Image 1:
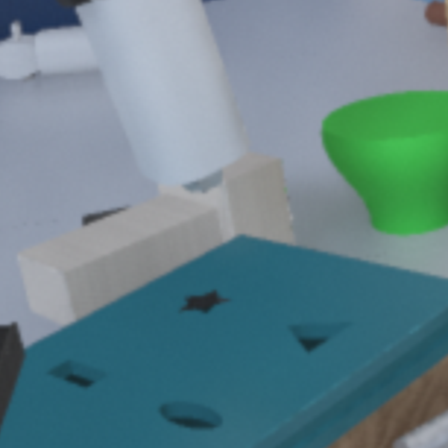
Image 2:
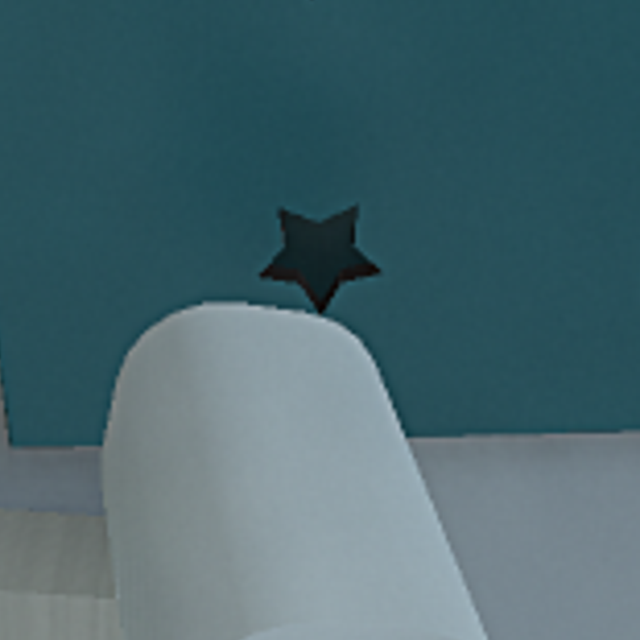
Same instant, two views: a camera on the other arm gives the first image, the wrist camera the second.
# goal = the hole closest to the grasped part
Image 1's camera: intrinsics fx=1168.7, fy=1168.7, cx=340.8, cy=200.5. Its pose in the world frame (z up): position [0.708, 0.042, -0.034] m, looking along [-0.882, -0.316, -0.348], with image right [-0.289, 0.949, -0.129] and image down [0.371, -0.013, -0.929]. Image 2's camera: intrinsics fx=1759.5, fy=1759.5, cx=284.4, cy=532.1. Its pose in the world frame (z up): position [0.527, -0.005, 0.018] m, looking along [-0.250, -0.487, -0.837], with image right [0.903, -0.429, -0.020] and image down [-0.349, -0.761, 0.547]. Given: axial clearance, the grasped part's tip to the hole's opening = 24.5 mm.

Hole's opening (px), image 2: (319, 256)
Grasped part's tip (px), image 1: (206, 186)
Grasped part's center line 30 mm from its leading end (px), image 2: (282, 596)
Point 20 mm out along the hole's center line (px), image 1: (187, 218)
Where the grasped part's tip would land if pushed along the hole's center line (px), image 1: (224, 287)
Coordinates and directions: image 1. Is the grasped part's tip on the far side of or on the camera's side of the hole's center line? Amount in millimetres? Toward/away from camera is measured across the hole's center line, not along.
Far side, 5.9 mm
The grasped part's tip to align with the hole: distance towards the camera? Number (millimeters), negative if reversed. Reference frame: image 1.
5.9
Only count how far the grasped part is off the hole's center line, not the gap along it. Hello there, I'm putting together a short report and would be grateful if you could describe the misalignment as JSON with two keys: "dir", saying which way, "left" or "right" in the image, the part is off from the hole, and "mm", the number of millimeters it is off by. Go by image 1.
{"dir": "right", "mm": 5.3}
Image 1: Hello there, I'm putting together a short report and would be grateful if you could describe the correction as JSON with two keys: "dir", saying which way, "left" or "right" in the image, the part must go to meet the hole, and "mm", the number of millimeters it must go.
{"dir": "left", "mm": 5.3}
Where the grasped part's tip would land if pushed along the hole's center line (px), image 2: (239, 269)
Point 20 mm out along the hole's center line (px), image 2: (318, 350)
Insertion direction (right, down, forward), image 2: [0.02, -0.55, 0.84]
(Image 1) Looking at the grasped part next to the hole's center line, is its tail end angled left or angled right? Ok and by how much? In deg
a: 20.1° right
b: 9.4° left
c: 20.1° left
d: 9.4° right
b
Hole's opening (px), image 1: (203, 302)
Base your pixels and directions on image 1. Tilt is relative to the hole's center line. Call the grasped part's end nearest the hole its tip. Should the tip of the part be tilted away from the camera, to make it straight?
No
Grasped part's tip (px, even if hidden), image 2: (228, 389)
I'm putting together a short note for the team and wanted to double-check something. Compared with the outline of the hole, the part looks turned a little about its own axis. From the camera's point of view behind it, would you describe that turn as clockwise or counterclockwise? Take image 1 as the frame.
Clockwise
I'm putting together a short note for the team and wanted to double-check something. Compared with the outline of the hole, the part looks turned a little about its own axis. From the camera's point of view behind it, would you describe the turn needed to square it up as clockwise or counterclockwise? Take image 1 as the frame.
Counterclockwise
